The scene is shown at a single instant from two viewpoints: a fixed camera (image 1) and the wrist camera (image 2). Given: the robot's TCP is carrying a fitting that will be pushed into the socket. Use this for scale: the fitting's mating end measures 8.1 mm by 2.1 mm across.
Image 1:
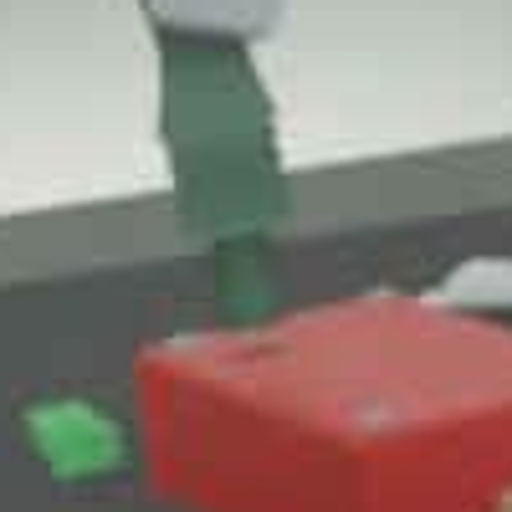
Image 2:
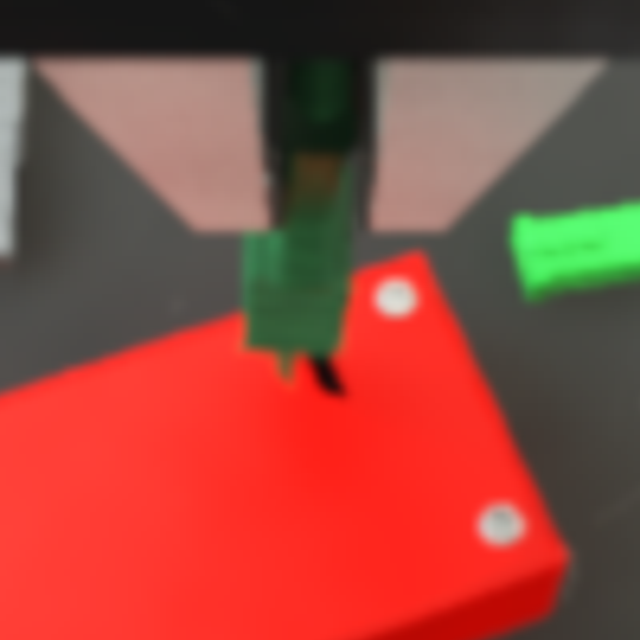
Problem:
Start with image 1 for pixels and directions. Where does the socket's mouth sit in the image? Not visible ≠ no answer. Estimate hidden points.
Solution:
(253, 354)
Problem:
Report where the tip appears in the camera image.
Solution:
(257, 328)
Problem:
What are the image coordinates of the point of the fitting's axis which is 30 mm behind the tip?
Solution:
(214, 106)
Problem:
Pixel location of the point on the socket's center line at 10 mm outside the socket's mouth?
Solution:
(244, 282)
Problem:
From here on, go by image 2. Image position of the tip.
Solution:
(283, 355)
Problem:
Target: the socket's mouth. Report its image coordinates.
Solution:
(323, 367)
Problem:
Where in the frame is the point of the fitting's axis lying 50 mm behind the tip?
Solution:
(320, 78)
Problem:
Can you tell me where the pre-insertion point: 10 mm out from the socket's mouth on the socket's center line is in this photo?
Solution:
(323, 328)
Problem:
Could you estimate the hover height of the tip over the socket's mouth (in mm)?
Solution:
5 mm
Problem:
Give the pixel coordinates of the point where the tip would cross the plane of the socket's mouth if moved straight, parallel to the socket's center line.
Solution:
(284, 373)
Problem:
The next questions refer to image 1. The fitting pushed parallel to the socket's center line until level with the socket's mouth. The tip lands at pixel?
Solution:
(261, 361)
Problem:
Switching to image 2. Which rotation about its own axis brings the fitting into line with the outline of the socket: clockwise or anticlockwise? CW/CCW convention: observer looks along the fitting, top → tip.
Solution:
anticlockwise
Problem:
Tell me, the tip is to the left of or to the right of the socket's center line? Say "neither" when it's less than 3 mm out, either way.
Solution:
left
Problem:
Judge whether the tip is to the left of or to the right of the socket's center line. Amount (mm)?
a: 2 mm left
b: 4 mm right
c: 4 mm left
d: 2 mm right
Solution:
c
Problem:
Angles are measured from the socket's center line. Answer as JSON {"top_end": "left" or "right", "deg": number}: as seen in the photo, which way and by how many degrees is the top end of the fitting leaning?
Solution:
{"top_end": "right", "deg": 4.7}
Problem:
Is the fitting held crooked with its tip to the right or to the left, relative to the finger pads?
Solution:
left
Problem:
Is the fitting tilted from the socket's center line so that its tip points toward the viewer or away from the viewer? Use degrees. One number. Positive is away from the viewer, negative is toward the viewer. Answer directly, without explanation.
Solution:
-3.5
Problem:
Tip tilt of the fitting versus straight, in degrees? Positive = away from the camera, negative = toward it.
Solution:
-3.5°
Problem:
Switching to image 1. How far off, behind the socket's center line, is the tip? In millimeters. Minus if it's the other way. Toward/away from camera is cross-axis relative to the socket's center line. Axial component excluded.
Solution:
-4
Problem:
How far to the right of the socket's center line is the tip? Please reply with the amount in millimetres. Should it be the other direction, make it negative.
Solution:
1
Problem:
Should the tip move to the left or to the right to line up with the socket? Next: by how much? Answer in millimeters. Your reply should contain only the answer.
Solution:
left, 1 mm
